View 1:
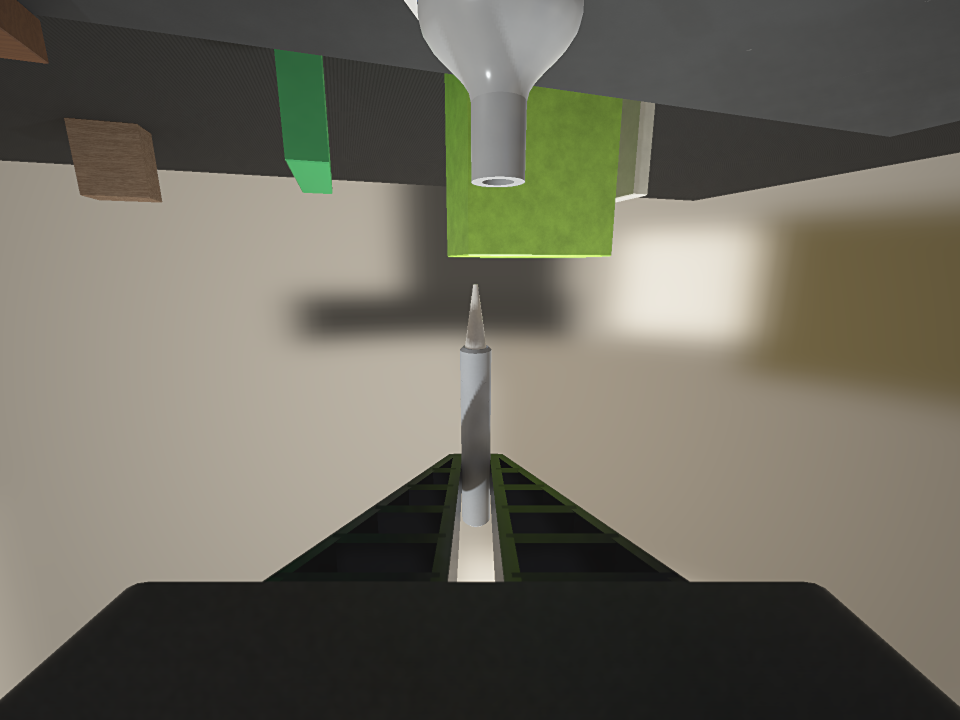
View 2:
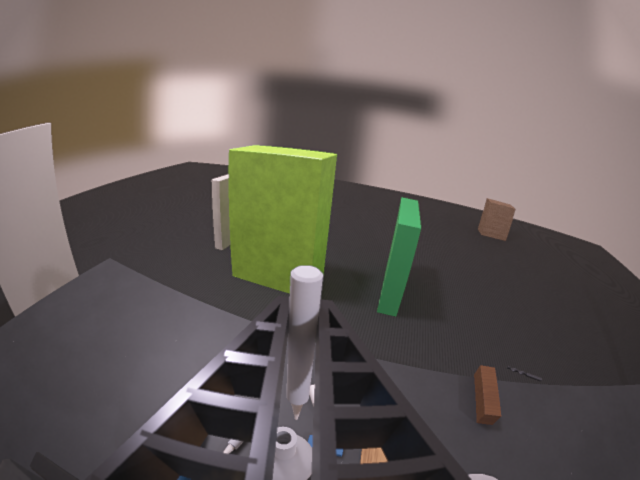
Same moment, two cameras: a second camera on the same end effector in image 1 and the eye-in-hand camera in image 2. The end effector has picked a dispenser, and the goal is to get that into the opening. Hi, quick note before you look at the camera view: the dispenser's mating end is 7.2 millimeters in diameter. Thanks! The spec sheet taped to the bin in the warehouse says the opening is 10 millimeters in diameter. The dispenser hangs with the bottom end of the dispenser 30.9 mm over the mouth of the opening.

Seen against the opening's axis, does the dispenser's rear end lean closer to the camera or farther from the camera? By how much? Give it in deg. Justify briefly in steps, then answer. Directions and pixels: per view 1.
If it were straight, the dispenser would be seen about 93° from end-on
It's seen about 96° from end-on
Its rear end leans 96 - 93 = 3° farther from the camera, so its tip points closer to the camera
Answer: 3° farther
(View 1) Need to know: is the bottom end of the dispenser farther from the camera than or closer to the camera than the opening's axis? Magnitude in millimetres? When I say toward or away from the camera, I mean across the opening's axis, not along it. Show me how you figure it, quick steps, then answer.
View 1: tip at x=475, y=284, opening at x=498, y=182
View 2: tip at x=296, y=418, opening at x=283, y=437
Let g be the gap along the axis, d the offset away from view 1's camera, and s the offset to the right in view 1
s ≈ -6.9 mm
In view 1 it looks 30.2 mm out along the axis: 0.98 g + 0.18 d = 30.2
In view 2 it looks 10.8 mm out along the axis: 0.39 g + 0.92 d + 0.07 s = 10.8
Solving: g = 31.0 mm, d = -0.9 mm
Answer: 0.9 mm closer
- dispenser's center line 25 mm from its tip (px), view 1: x=475, y=358
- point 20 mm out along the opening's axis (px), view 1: x=497, y=249
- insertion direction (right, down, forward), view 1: [0.00, -0.97, -0.23]
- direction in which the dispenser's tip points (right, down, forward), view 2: [-0.09, 0.93, 0.36]
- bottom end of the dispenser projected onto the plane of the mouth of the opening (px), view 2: x=294, y=439
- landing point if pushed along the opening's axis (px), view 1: x=475, y=181
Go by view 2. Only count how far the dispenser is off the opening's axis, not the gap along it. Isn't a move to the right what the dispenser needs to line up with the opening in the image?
No
